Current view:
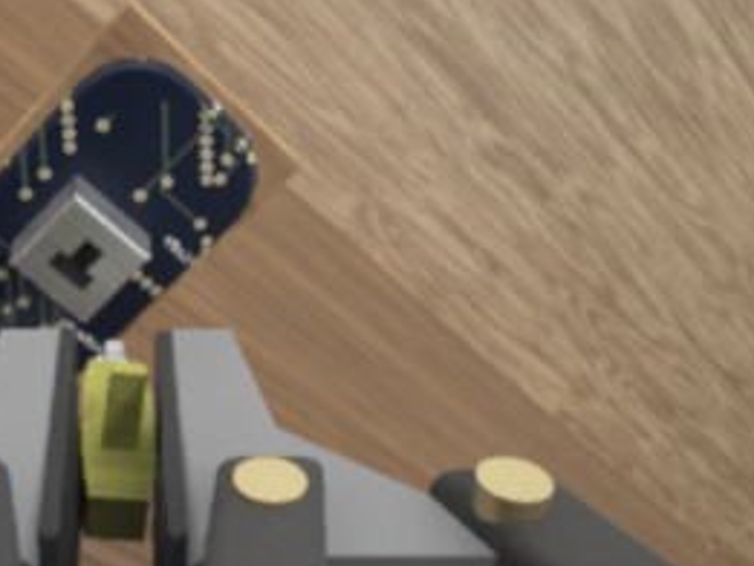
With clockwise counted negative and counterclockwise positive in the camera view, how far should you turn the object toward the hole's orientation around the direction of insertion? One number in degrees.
-36°
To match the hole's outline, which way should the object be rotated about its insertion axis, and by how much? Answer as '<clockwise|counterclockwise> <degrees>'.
clockwise 36
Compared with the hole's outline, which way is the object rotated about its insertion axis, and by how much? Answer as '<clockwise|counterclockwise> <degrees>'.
counterclockwise 36
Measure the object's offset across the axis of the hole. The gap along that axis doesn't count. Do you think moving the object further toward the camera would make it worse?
No
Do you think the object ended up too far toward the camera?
No
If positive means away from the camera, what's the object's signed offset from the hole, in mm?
+7 mm
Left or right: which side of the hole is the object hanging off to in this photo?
right
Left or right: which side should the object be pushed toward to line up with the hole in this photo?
left
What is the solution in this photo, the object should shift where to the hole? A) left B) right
A
